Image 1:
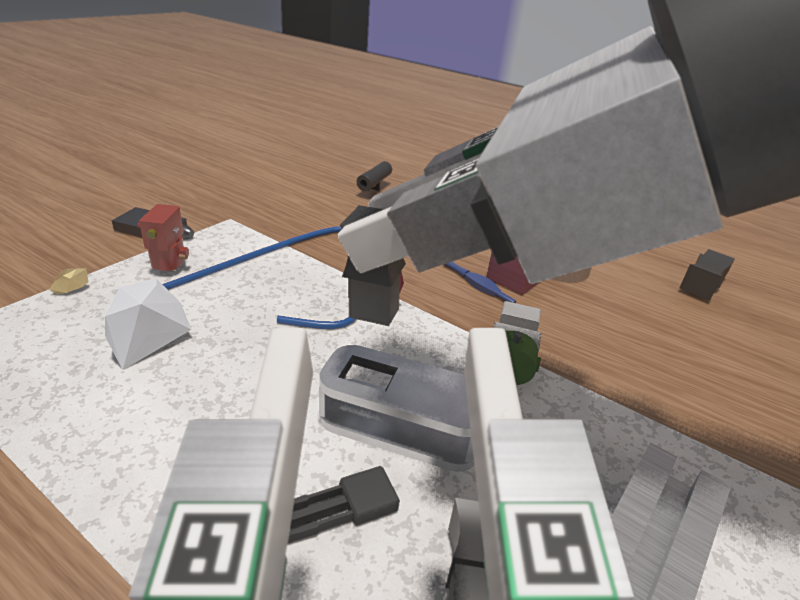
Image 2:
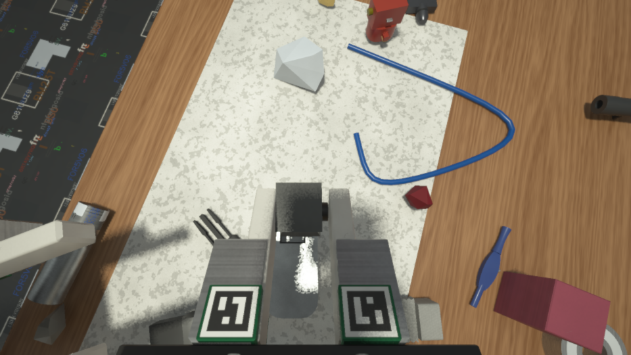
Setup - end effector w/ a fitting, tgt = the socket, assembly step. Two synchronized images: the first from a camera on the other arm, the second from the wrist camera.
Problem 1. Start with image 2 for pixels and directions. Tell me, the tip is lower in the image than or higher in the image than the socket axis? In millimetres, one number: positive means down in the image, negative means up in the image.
-1.4

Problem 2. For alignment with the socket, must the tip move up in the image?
no

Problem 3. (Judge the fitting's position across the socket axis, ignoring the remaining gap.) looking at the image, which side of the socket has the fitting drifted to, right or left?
right

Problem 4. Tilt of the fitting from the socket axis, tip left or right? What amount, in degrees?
right, 0.3 deg

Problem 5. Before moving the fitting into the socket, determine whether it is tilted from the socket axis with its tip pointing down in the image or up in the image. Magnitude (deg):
down, 3.1 deg
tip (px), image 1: [374, 314]
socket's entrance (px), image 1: [368, 372]
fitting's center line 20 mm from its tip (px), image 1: [374, 277]
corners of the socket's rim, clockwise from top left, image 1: [353, 356], [395, 368], [384, 389], [340, 376]
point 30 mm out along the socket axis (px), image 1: [372, 322]
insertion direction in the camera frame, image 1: [-0.09, 0.82, 0.56]
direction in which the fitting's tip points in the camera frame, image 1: [-0.03, 0.83, 0.55]
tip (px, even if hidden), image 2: [301, 220]
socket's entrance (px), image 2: [292, 225]
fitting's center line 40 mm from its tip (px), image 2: [299, 209]
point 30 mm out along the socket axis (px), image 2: [290, 222]
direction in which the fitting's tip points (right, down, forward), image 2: [0.00, 0.28, 0.96]
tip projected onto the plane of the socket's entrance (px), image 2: [302, 223]
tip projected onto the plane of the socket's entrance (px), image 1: [370, 363]
